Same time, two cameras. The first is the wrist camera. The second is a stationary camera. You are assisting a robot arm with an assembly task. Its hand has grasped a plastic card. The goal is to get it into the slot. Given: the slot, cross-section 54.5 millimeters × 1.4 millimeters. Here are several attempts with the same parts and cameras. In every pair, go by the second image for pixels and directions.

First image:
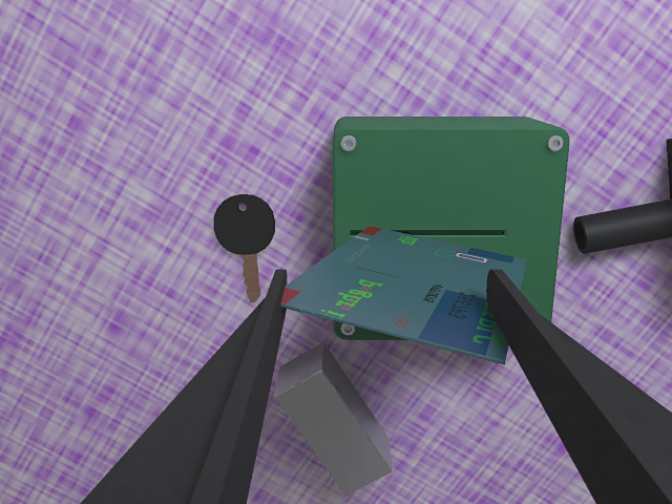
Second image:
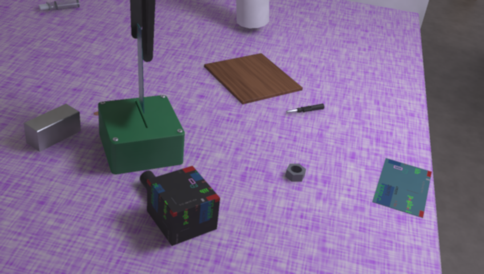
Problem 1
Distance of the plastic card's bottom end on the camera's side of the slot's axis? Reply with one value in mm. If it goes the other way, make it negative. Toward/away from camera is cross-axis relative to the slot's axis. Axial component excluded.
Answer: +4
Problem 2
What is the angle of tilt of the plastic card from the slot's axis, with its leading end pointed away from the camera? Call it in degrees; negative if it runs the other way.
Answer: -18
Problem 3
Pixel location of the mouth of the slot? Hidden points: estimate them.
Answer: [140, 113]
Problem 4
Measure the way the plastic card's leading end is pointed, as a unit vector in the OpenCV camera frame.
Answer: [-0.02, 0.95, 0.30]

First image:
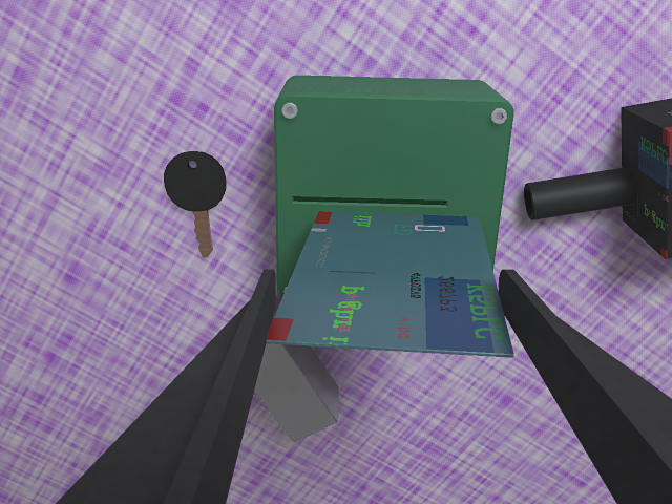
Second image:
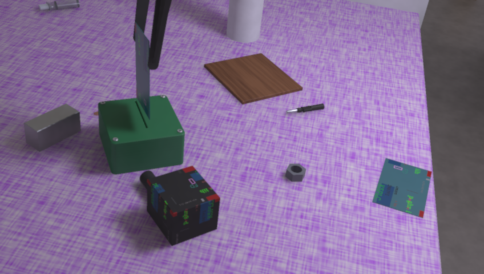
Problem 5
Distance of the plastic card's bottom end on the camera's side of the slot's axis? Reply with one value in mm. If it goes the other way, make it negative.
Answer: +9
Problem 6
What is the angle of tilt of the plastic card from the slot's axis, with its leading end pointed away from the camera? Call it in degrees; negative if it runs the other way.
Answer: -6
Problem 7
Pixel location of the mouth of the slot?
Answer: [140, 113]
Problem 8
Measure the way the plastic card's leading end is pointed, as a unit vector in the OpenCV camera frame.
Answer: [-0.07, 0.86, 0.50]
